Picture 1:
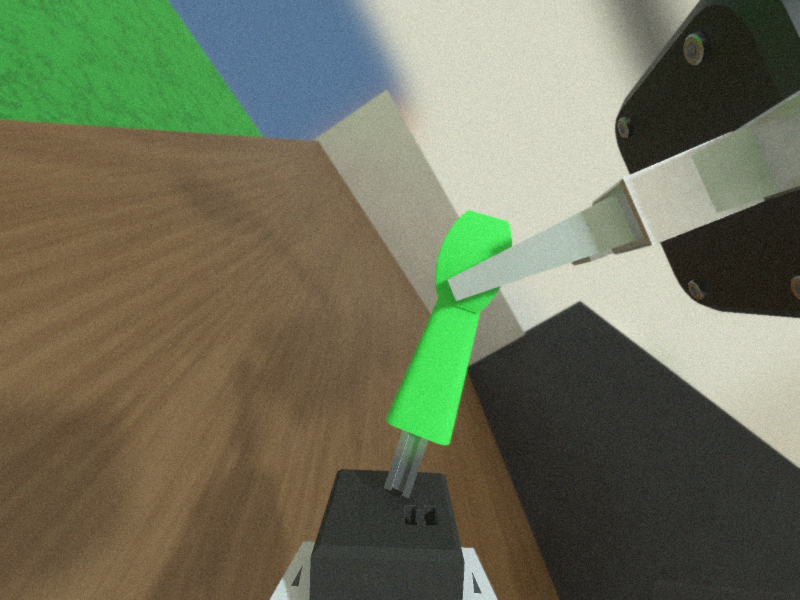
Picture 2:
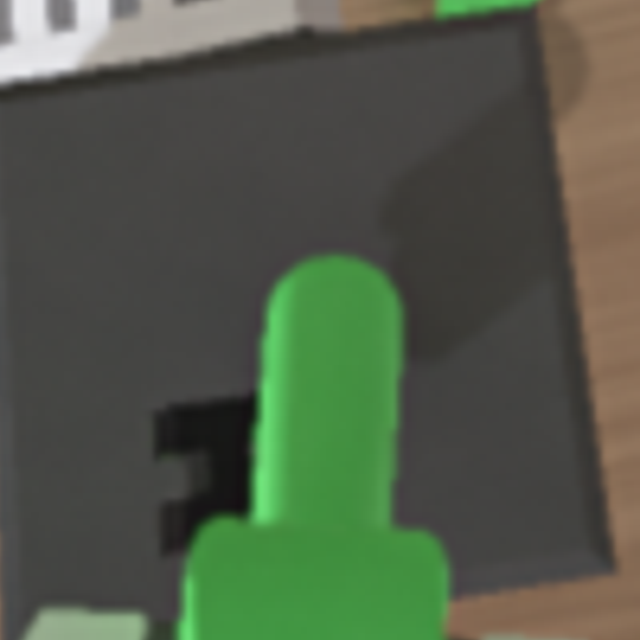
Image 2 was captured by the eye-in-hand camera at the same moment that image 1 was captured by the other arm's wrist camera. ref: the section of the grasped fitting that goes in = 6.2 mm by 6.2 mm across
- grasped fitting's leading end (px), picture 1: (398, 487)
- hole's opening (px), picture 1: (420, 514)
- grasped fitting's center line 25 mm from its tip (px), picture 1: (431, 388)
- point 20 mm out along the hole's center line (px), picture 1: (425, 426)
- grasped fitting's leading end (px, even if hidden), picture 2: (333, 347)
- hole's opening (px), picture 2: (221, 470)
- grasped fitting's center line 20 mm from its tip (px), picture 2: (325, 466)
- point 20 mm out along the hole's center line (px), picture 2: (188, 481)
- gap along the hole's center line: 2.4 mm
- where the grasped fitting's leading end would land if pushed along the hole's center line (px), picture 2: (335, 347)
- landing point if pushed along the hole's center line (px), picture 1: (398, 496)

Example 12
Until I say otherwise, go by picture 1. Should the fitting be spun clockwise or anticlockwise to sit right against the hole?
anticlockwise

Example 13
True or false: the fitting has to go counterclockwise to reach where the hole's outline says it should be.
True.

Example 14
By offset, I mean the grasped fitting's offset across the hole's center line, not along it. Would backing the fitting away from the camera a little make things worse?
Yes

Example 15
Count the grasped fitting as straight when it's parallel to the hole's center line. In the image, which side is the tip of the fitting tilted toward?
Left

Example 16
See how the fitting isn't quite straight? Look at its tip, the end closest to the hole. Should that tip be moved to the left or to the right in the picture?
Right

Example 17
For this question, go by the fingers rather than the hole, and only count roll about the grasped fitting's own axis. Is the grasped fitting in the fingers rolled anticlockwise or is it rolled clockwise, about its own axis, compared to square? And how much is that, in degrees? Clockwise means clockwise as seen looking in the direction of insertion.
0 degrees
